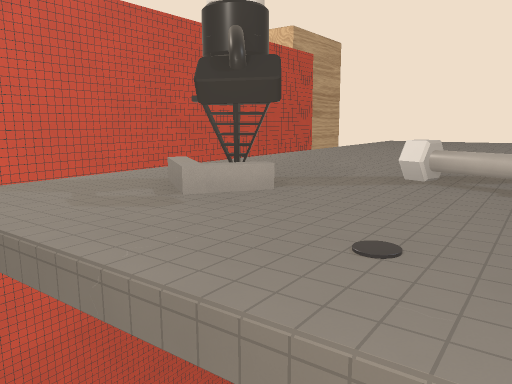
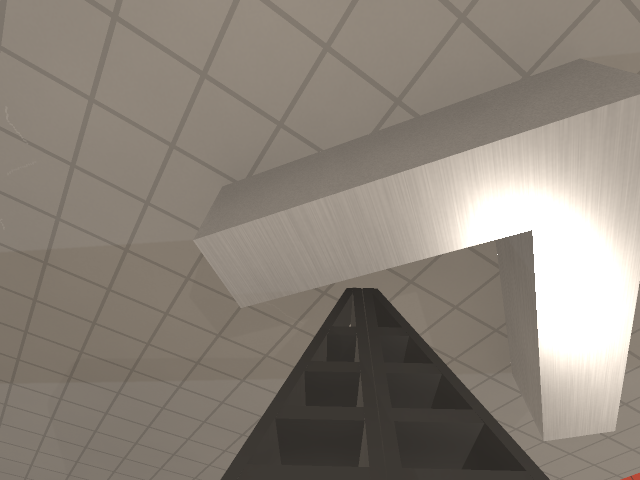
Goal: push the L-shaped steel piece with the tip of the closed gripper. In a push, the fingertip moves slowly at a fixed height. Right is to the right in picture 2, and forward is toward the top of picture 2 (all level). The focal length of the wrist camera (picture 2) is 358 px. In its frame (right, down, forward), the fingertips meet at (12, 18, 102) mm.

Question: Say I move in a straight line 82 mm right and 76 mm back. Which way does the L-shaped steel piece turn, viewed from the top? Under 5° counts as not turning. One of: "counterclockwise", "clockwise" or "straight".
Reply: straight
